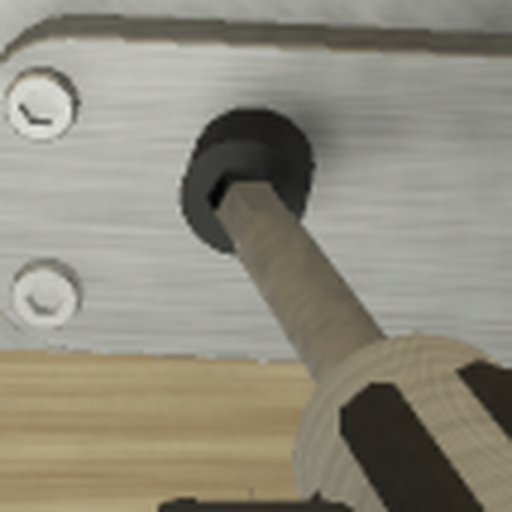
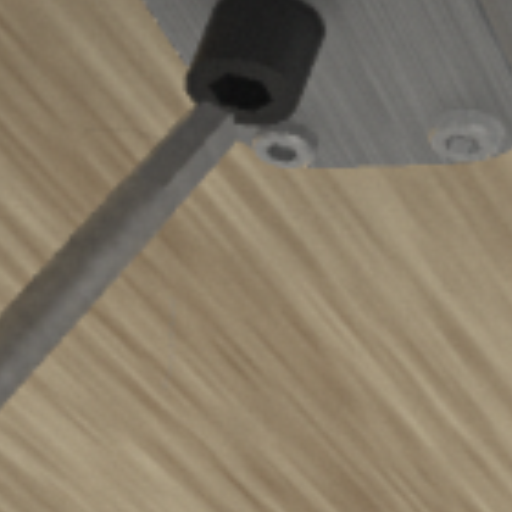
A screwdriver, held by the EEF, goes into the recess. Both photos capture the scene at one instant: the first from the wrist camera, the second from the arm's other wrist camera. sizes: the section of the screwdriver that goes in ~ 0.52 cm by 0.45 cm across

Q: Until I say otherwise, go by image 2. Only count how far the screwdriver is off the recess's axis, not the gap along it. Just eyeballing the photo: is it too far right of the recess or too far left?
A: It's too far left.
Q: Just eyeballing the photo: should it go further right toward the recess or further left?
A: It should go further right.
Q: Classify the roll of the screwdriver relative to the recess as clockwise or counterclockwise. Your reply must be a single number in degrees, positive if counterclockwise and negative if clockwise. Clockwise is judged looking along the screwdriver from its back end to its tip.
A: 2
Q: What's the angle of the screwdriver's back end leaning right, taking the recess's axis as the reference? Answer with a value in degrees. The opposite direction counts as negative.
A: -17
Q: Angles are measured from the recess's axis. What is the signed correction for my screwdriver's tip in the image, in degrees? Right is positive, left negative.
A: -17°
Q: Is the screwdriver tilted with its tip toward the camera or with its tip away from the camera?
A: It's tilted 7° with its tip away from the camera.
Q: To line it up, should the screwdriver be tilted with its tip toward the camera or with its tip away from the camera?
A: Tilt it 7° with its tip toward the camera.
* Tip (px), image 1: (249, 210)
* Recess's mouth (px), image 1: (242, 199)
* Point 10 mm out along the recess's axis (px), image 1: (226, 252)
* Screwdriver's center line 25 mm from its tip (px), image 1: (308, 297)
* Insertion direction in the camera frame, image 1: [0.01, -0.36, 0.93]
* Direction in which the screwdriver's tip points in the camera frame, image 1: [-0.26, -0.20, 0.94]
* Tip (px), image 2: (215, 122)
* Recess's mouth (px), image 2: (240, 92)
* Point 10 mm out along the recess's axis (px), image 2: (201, 190)
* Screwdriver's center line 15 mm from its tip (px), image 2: (111, 237)
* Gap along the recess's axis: 4 mm
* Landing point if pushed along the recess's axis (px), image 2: (229, 87)
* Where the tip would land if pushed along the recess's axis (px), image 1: (254, 191)
